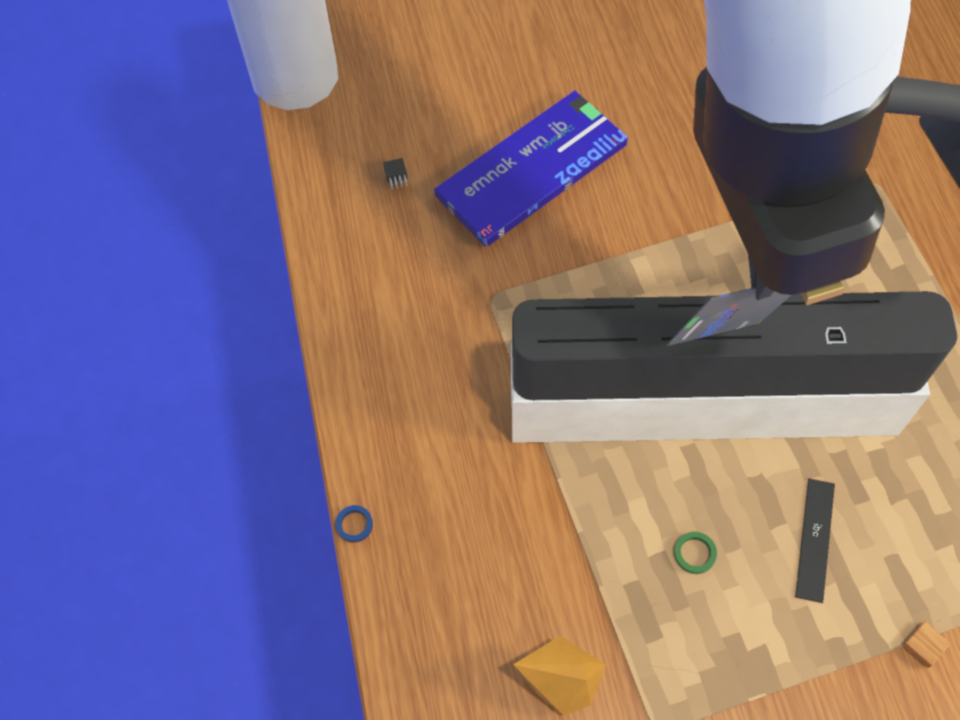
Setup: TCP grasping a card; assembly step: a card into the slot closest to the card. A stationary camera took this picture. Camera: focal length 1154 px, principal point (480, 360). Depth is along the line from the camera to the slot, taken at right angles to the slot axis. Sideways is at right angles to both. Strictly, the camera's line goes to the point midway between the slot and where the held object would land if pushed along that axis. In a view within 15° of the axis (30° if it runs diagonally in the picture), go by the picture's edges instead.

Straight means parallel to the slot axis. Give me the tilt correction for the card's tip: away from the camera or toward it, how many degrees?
Toward the camera, 9°
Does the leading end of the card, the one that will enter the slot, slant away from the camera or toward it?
away
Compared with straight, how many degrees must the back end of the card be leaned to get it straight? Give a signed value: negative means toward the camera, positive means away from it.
+9°
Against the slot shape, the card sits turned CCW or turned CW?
CCW
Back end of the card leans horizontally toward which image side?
Right
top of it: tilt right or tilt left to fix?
left
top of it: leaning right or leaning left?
right
